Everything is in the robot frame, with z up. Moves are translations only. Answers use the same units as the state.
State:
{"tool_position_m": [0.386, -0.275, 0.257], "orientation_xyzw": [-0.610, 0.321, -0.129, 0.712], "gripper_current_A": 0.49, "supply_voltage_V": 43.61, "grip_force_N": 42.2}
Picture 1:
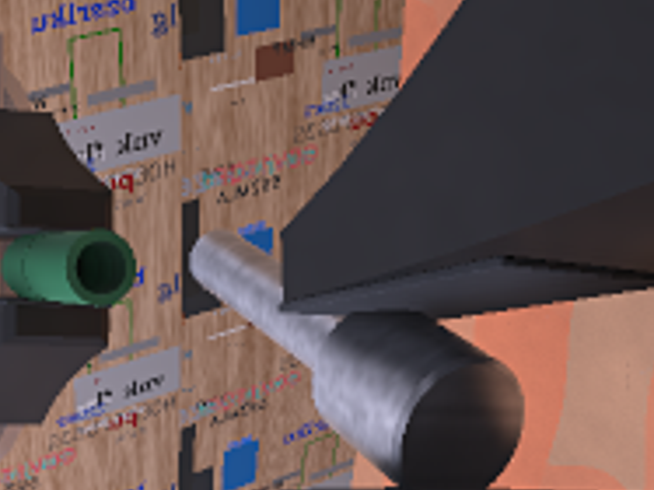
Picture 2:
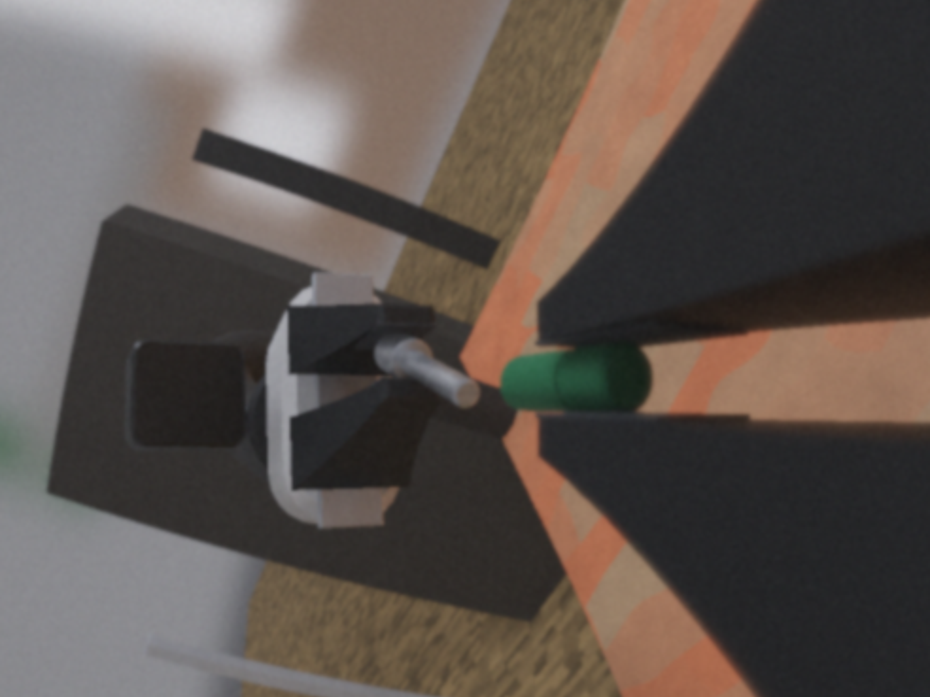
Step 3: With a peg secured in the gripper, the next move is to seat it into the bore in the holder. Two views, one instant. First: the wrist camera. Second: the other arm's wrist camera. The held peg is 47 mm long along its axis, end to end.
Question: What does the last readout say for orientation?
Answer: [-0.610, 0.321, -0.129, 0.712]

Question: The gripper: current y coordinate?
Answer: -0.275
